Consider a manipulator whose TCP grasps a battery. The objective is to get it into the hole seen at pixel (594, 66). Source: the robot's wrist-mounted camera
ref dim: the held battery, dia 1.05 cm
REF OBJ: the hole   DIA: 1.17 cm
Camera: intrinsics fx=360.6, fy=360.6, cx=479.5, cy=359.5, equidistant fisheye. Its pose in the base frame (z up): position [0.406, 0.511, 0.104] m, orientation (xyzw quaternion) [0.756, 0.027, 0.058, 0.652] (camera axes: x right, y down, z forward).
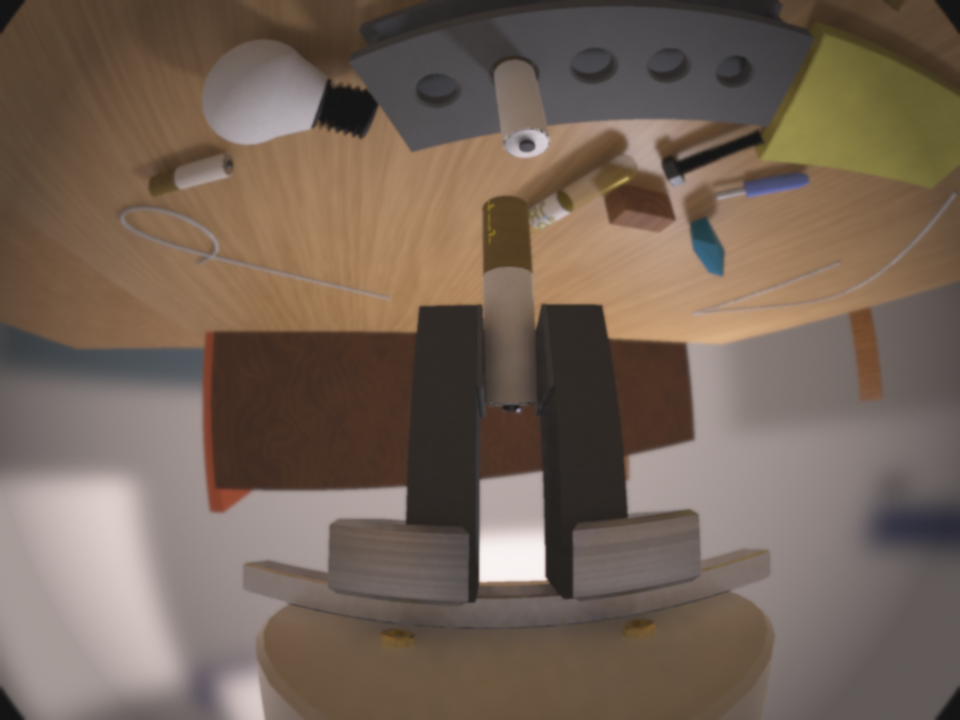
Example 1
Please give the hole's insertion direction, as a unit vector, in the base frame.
[0.00, 0.00, -1.00]
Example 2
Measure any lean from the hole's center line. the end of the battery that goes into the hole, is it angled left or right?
right
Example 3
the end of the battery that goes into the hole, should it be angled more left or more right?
left
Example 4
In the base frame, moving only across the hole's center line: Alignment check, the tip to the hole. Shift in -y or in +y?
+y
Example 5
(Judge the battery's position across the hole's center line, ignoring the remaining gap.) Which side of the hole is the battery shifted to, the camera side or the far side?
The far side, 6.1 mm.
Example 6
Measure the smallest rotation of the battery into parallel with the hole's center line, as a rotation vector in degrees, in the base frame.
[0, 2, 0]
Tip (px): [505, 206]
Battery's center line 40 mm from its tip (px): [510, 384]
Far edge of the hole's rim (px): [595, 81]
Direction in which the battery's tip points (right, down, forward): [-0.01, -0.99, 0.14]
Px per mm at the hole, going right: 3.7
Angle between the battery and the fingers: 16 deg
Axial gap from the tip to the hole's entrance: 37.7 mm
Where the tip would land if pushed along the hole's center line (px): [493, 100]
